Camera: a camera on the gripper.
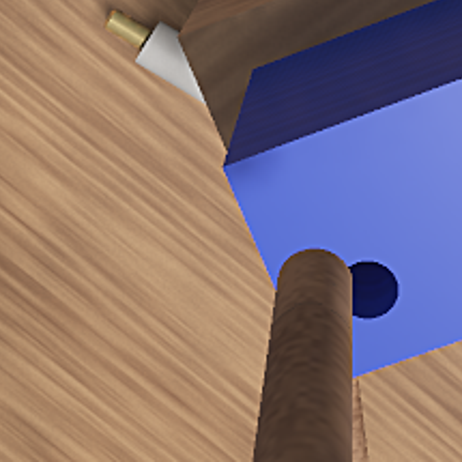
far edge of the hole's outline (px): x=366, y=318
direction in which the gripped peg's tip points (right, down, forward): [0.03, -0.19, 0.98]
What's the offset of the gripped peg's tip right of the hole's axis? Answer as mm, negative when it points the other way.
-6
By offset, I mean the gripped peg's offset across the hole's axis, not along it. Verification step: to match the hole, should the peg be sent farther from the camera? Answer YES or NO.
YES
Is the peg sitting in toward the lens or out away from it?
in
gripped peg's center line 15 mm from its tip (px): x=308, y=370
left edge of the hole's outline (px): x=336, y=289
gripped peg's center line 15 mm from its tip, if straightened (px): x=308, y=370
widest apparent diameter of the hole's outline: 62 px
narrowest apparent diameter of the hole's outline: 57 px
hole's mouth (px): x=367, y=290
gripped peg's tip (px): x=314, y=283
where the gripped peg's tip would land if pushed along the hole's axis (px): x=322, y=180
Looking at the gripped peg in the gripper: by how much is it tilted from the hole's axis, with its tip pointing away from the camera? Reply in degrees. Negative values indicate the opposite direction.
0
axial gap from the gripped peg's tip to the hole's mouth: 25 mm
